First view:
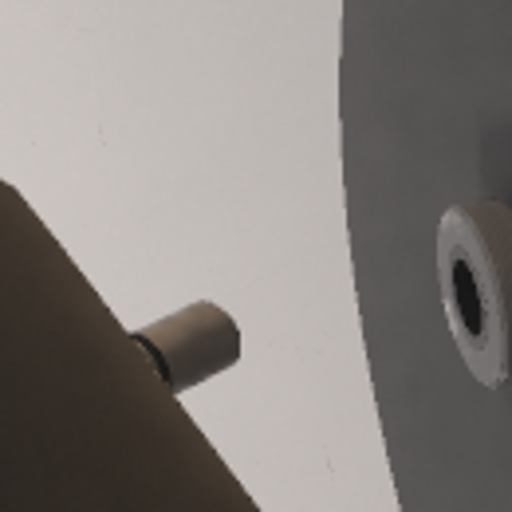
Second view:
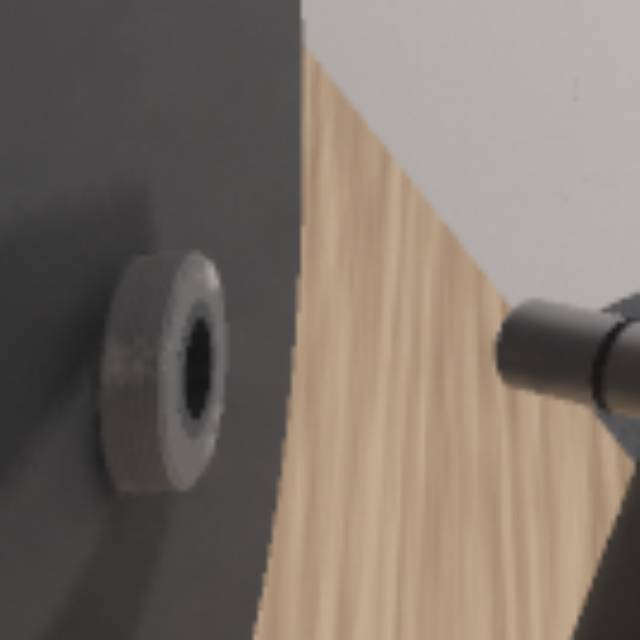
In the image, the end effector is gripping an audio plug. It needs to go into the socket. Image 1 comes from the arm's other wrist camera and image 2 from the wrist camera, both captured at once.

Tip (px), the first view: (221, 330)
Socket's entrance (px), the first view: (468, 297)
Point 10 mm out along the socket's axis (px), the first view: (349, 313)
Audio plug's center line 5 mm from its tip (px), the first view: (179, 350)
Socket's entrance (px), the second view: (197, 369)
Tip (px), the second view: (514, 340)
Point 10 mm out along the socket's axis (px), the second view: (351, 360)
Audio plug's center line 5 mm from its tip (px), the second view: (572, 353)
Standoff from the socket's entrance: 21 mm
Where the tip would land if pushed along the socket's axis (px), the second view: (201, 356)
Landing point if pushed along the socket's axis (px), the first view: (463, 296)
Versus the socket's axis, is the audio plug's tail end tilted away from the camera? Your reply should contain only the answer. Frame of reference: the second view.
No
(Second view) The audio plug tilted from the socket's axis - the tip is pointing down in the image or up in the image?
Up
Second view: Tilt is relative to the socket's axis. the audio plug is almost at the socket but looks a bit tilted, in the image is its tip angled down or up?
its tip is angled up.
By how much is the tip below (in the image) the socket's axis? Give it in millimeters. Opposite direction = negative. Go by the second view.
-1
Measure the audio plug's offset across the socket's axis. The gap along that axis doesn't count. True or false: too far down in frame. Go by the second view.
False
